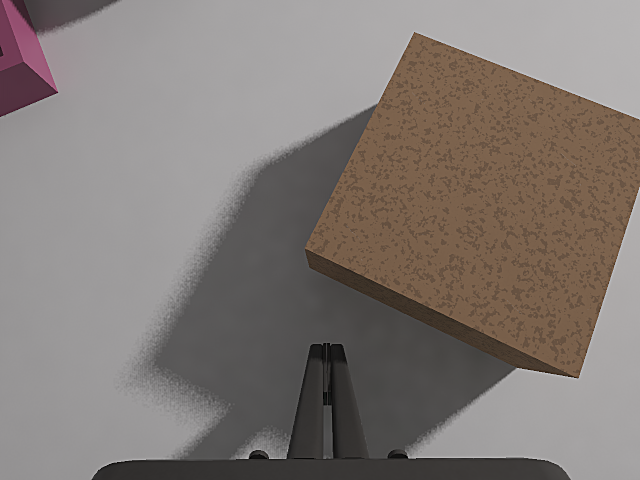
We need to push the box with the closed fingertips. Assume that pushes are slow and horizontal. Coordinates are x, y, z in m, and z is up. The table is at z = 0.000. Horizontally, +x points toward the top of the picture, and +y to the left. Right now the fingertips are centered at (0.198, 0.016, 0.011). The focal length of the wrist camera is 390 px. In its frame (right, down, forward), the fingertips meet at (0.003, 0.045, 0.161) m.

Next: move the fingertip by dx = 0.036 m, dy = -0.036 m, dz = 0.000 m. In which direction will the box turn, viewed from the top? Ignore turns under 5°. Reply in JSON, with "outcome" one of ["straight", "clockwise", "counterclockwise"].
{"outcome": "straight"}
